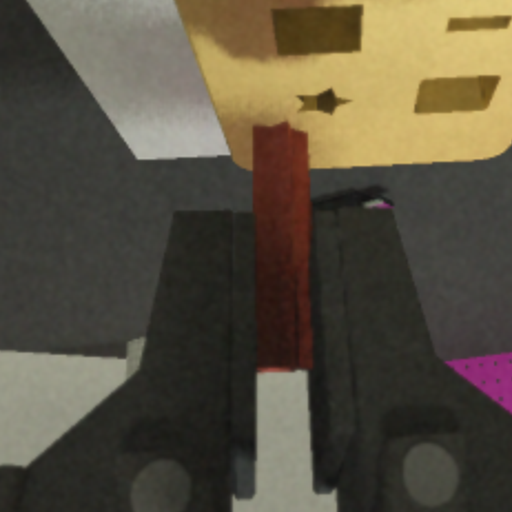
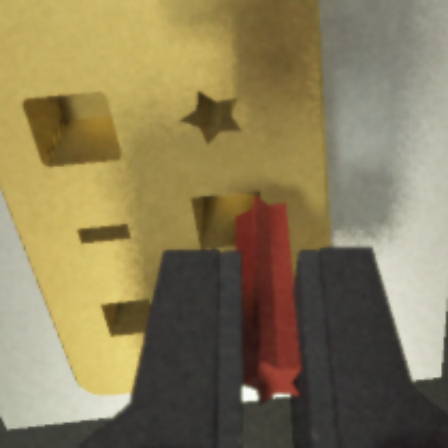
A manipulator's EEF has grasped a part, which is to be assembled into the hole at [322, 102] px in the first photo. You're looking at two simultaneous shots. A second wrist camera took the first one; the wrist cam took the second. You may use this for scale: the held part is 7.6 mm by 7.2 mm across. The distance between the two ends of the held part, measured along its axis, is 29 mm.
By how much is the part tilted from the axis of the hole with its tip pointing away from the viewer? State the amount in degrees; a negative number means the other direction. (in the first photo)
0.0
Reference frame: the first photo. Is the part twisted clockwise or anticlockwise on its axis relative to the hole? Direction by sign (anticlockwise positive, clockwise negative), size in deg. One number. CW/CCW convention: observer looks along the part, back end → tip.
-6.7
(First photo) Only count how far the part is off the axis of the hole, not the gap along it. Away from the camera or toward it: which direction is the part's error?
Toward the camera.
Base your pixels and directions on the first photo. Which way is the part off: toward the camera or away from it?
Toward the camera, 11.5 mm.
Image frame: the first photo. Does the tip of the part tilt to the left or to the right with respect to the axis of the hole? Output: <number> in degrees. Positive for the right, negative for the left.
-0.3
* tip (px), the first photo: (277, 132)
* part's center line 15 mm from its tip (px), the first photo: (280, 244)
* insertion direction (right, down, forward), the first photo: [-0.06, -0.89, 0.45]
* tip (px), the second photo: (263, 215)
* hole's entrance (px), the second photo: (213, 117)
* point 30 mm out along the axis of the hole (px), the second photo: (205, 253)
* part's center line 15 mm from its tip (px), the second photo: (267, 289)
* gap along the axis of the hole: 9.9 mm
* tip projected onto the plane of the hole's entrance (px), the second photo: (261, 176)
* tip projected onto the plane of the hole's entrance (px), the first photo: (275, 66)
